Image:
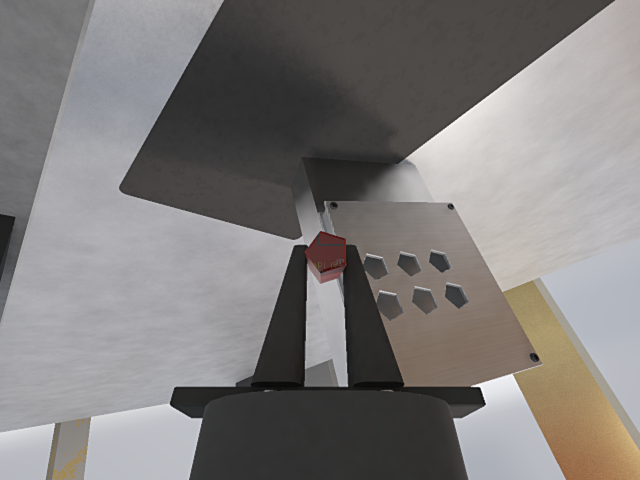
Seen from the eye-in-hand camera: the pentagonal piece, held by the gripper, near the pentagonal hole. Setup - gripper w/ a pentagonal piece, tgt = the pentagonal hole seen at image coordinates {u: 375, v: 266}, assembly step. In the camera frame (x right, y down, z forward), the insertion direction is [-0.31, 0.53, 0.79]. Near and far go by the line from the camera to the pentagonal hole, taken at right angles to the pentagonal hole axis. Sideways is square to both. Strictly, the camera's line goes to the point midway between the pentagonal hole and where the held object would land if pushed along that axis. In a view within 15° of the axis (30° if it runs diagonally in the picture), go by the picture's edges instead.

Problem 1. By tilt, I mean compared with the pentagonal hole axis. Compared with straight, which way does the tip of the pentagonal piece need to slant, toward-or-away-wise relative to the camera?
Toward the camera
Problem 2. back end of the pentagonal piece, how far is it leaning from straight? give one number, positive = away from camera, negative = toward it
-27°
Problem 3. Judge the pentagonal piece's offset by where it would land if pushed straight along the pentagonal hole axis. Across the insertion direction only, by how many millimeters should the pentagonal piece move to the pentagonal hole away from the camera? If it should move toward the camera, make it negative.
+31.1 mm
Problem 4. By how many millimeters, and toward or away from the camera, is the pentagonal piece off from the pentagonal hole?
31.1 mm toward the camera.
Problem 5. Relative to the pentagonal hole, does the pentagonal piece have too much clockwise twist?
Yes.
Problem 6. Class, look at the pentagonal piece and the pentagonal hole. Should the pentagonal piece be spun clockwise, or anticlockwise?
anticlockwise
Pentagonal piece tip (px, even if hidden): (325, 268)
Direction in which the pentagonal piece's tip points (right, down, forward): [0.00, 0.23, 0.97]
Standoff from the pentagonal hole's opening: 4.7 mm
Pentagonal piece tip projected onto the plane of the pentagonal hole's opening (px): (322, 272)
